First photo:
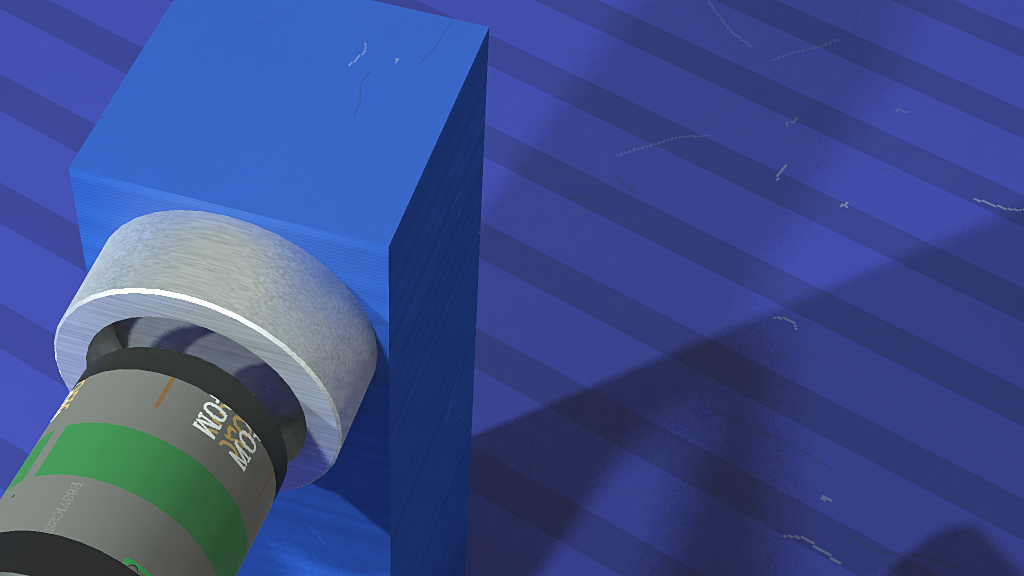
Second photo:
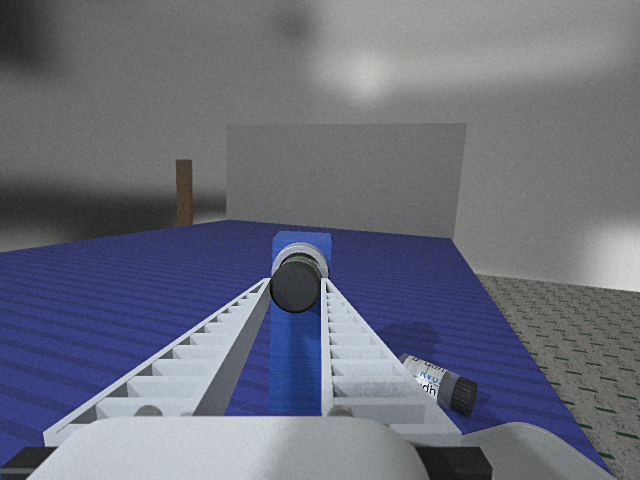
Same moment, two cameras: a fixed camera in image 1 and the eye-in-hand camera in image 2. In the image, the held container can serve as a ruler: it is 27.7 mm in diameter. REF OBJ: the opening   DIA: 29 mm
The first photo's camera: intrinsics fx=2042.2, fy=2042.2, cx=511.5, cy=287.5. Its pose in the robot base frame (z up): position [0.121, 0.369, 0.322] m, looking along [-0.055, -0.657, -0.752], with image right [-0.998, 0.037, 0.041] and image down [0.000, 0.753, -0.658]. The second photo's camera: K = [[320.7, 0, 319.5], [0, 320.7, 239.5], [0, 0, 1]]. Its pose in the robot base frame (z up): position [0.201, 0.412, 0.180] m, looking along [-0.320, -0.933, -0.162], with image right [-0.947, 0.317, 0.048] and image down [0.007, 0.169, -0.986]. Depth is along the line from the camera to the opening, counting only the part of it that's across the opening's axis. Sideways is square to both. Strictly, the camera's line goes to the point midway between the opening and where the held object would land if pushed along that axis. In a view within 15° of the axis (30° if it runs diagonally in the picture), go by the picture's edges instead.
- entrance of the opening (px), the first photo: (195, 397)
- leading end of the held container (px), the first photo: (187, 421)
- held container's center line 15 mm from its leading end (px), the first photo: (137, 508)
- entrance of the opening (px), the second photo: (299, 273)
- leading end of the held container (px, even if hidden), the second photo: (299, 276)
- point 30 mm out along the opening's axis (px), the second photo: (296, 287)
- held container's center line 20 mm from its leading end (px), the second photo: (297, 282)
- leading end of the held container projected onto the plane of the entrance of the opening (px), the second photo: (299, 275)
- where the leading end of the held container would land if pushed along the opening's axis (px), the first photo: (196, 403)
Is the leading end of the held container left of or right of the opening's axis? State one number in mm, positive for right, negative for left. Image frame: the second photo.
0.2
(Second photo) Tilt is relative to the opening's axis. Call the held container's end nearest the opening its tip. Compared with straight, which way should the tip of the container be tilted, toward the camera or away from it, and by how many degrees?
Toward the camera, 6.5°
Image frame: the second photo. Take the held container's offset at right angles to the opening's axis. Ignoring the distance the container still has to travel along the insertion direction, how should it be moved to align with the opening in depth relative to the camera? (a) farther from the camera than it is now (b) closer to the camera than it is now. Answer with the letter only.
b
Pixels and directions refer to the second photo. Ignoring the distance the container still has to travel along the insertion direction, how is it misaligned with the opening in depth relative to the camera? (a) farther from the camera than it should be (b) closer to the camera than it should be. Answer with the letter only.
a
